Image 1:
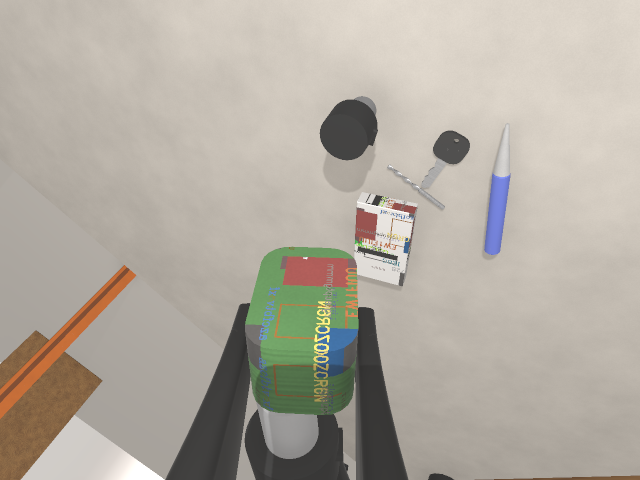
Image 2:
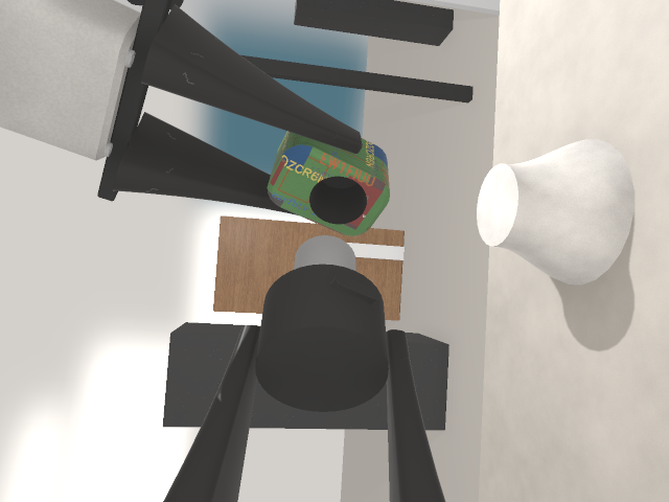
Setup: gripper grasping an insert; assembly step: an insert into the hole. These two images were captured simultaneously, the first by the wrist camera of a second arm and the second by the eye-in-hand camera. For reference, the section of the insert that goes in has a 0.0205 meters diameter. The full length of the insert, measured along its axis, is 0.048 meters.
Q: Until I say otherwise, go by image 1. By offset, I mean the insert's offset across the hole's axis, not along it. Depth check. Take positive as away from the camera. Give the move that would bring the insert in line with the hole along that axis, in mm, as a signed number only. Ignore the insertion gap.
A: -1.6
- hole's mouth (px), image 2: (338, 201)
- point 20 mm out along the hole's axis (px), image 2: (335, 235)

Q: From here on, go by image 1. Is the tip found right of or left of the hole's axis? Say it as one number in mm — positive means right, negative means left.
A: -8.1

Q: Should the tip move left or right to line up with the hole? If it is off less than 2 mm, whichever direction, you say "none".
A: right
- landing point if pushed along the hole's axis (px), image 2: (329, 217)

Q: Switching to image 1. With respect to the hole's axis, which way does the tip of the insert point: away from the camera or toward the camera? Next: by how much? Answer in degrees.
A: 0.4° toward
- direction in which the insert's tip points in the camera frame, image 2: [0.01, -0.61, 0.80]
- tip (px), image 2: (325, 258)
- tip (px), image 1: (284, 391)
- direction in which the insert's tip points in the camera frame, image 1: [-0.06, -0.82, -0.57]

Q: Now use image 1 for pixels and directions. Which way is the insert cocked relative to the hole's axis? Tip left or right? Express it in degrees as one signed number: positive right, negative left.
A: -3.8

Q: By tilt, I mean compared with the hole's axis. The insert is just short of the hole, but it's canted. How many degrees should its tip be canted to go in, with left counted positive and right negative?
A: -3.8°
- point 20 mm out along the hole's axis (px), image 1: (308, 387)
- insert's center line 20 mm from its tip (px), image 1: (290, 425)
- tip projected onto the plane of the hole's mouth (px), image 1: (281, 344)
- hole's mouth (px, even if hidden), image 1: (307, 347)

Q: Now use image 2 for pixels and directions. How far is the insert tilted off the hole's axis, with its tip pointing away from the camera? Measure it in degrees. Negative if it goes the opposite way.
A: +3.1

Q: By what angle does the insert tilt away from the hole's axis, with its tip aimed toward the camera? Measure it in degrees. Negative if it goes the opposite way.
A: -3.1
